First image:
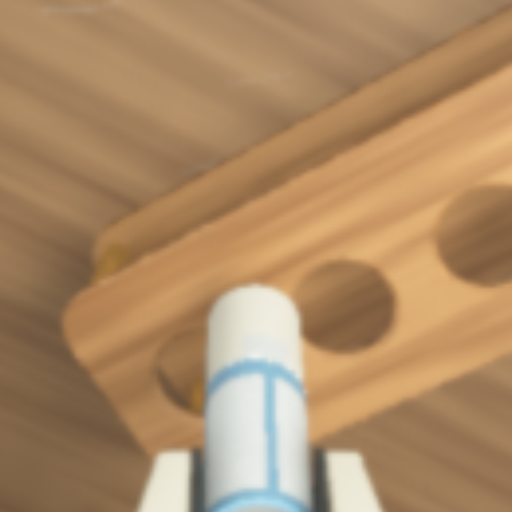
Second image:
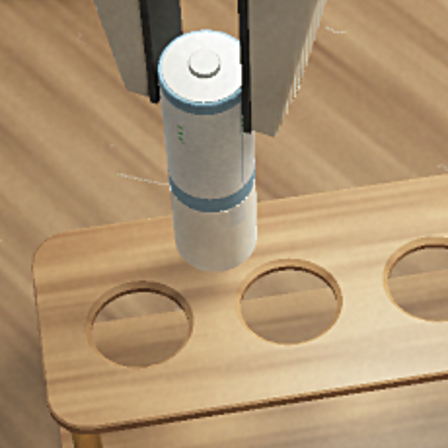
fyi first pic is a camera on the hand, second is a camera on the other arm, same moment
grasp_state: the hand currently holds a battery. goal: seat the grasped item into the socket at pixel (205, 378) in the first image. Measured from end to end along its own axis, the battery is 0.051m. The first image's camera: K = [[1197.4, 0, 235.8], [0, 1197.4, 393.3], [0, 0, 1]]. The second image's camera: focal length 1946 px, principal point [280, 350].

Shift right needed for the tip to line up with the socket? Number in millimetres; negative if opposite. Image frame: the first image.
-6.3

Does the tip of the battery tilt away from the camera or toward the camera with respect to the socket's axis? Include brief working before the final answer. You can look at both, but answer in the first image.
If it were straight, the battery would be seen about 27° from end-on
It's seen about 33° from end-on
Its rear end leans 33 - 27 = 6° away from the camera, so its tip points toward the camera
Final answer: Toward

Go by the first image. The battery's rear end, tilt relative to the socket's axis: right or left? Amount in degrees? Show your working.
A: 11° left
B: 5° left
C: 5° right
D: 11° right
Tip at [253, 323]
30 mm back along its center line: [256, 443]
If it were straight, that would be at [240, 422]
The difference has a component of 19.8 px right
At about 7.3 px/mm, that's 19.8 / 7.3 = 2.7 mm
Its rear end leans asin(2.7 / 30) = 5° that way, so its tip points left
Final answer: C

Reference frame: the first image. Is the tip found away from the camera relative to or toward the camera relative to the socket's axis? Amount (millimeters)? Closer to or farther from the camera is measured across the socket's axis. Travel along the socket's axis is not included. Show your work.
The first image: tip at [253, 323], socket at [205, 378]
The second image: tip at [215, 237], socket at [139, 324]
Let g be the gap along the axis, d the offset away from the first image's camera, and s the offset to the right in the first image
s ≈ 6.3 mm
In the first image it looks -9.9 mm out along the axis: 0.5 g + 0.87 d - 0.03 s = -9.9
In the second image it looks 12.8 mm out along the axis: 0.6 g - 0.62 d - 0.51 s = 12.8
Solving: g = 9.5 mm, d = -16.6 mm
Final answer: Toward, 16.6 mm
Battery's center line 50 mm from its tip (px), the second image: [204, 66]
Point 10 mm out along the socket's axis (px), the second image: [133, 289]
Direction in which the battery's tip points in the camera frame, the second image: [0.00, 0.47, 0.88]
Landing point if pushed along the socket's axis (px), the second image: [219, 271]
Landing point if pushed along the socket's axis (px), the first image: [257, 297]
